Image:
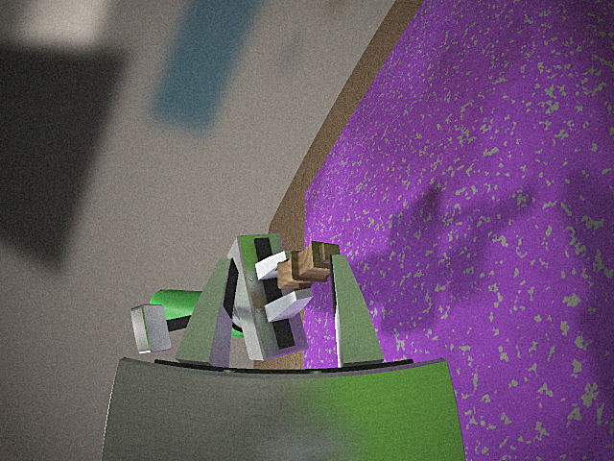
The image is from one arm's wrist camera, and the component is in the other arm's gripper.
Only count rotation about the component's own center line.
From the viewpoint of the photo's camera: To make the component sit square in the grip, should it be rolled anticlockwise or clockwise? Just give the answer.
Anticlockwise
